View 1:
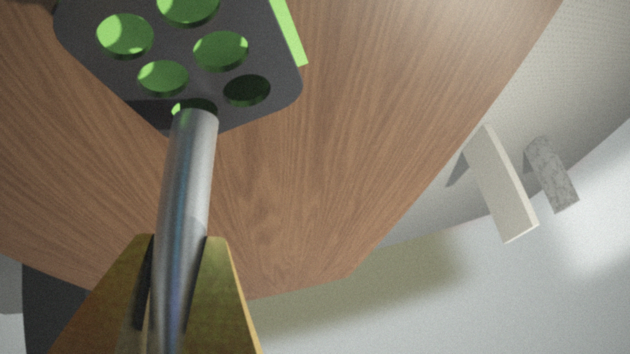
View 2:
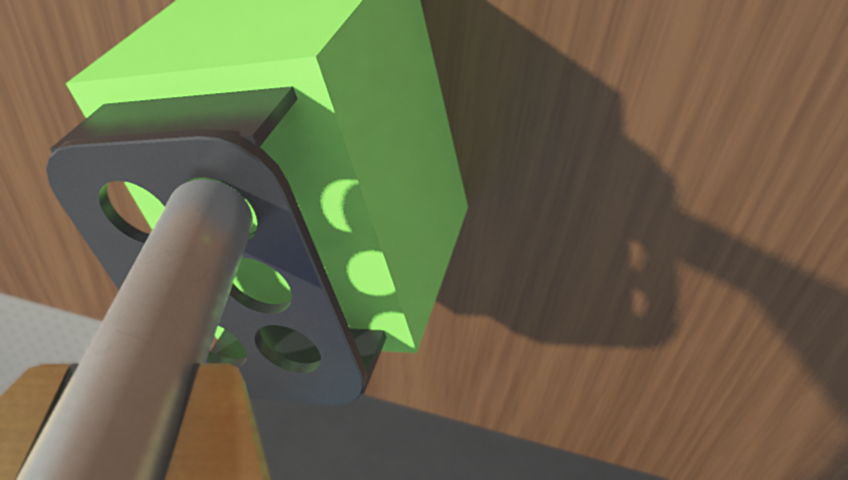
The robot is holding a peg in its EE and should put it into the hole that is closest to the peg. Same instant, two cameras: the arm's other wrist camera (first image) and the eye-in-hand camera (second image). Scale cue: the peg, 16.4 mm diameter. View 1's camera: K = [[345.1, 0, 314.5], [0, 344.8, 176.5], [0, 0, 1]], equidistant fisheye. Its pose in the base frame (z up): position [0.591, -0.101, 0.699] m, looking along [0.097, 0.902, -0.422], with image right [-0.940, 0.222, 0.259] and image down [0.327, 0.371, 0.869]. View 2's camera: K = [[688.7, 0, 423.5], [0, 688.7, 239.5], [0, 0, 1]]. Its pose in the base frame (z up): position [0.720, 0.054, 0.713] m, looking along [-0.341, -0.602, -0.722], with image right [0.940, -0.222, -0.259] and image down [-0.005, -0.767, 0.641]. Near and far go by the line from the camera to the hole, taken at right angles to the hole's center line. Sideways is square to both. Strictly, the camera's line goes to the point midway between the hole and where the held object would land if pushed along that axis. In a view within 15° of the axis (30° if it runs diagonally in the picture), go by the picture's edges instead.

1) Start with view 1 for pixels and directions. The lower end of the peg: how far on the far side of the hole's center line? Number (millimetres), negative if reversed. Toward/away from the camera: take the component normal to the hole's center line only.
1.0
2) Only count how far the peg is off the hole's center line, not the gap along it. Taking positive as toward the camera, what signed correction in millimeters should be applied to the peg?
+1.0 mm
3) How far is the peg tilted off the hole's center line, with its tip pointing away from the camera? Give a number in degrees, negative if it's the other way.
-9
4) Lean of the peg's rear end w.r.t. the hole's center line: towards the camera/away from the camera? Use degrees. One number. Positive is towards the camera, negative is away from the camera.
-9
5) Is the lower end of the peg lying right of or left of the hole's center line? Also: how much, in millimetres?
0.2 mm right
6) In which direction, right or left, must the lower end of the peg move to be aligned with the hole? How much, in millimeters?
0.2 mm left
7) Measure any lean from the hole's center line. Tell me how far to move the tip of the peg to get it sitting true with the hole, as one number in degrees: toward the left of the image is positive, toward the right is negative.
13°
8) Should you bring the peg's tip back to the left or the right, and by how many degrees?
The left, 13°
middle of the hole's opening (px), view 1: (194, 113)
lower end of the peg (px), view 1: (195, 120)
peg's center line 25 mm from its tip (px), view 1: (185, 187)
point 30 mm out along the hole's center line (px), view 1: (202, 189)
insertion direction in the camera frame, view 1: [-0.26, -0.87, 0.42]
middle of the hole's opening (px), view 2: (217, 212)
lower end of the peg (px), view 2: (210, 215)
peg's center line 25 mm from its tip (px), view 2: (173, 300)
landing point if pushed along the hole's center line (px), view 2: (216, 208)
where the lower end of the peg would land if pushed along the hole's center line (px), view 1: (195, 115)
